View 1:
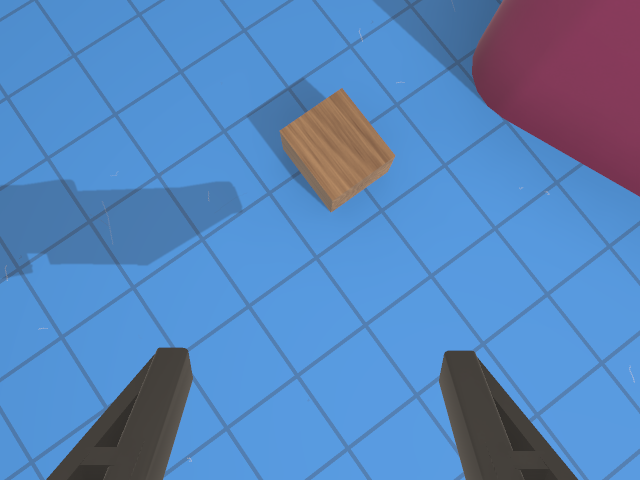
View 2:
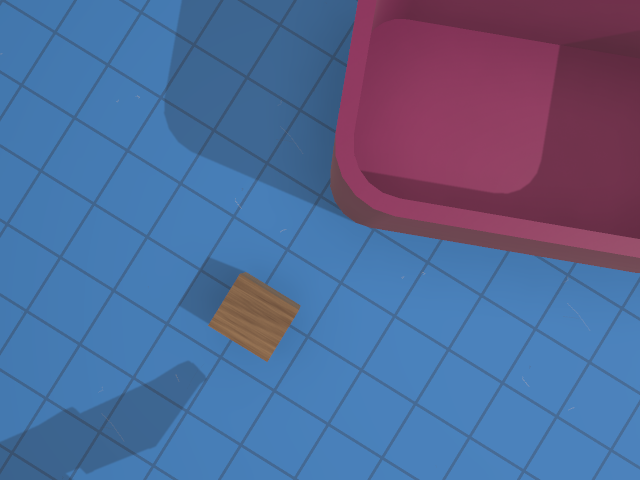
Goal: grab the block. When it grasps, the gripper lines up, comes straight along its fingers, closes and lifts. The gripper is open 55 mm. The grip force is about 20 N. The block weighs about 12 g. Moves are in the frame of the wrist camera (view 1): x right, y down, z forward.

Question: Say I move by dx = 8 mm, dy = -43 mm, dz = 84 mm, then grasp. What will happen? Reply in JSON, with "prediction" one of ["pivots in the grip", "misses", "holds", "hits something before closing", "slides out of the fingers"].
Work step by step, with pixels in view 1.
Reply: Open fingertips: (267, 200) and (406, 202)
Their height above the table: 9 mm
Way in: clear.
The fingers overlap it by 8 mm from their tips.
They meet a corner or a slope.
That's too steep for friction to hold.
Answer: {"prediction": "slides out of the fingers"}

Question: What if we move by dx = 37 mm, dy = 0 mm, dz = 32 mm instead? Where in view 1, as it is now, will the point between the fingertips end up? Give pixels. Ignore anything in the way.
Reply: (446, 335)

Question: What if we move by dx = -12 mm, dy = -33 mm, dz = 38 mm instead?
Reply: (278, 220)

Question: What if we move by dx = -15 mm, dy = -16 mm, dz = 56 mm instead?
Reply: (272, 273)

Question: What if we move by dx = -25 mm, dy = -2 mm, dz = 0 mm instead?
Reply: (204, 355)
